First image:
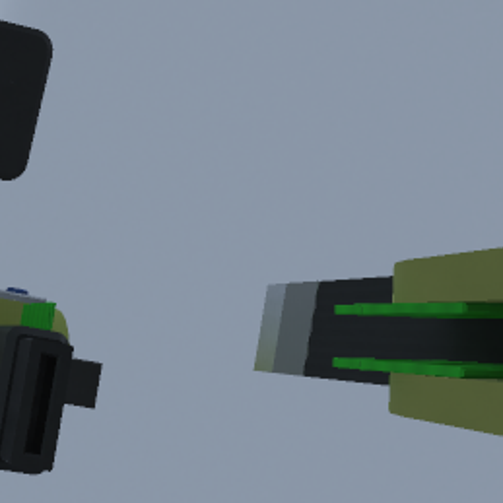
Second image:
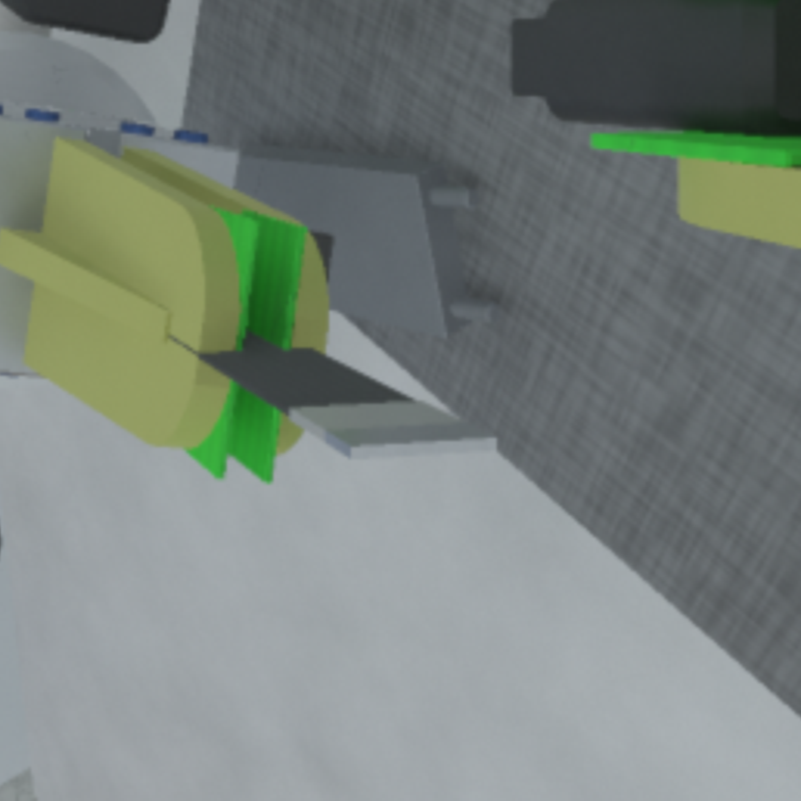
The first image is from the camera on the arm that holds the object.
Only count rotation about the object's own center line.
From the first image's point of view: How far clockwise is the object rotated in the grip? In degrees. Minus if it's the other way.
8.0
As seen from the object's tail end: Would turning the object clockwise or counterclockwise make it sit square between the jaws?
counterclockwise
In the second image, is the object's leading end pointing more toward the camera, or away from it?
toward
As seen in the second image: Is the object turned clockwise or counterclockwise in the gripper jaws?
counterclockwise
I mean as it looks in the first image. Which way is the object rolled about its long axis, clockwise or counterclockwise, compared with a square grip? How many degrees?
8.0 deg clockwise
